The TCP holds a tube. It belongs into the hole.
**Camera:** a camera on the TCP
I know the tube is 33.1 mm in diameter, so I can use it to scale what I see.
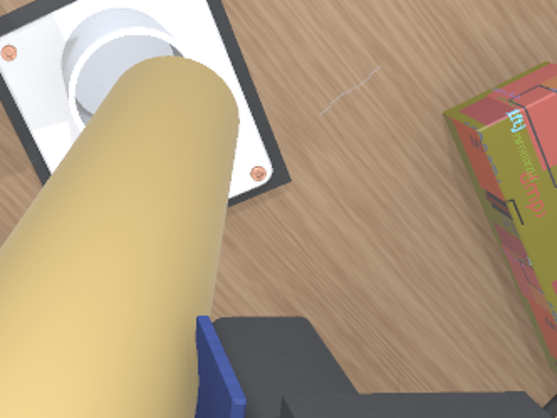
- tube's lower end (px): (170, 118)
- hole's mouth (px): (134, 93)
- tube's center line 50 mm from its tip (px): (131, 214)
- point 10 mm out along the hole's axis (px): (140, 103)
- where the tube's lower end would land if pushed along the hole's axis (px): (154, 94)
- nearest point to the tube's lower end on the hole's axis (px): (148, 117)
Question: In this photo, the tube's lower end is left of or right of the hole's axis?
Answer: right
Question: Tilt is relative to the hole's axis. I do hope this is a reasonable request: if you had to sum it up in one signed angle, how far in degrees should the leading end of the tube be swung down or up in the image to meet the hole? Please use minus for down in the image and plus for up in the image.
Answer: -4°
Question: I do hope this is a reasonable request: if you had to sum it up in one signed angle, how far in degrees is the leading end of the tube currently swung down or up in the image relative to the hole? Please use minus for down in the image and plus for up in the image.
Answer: +4°
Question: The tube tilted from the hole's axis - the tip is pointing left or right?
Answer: right
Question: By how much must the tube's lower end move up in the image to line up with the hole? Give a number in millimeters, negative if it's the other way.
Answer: +0.4
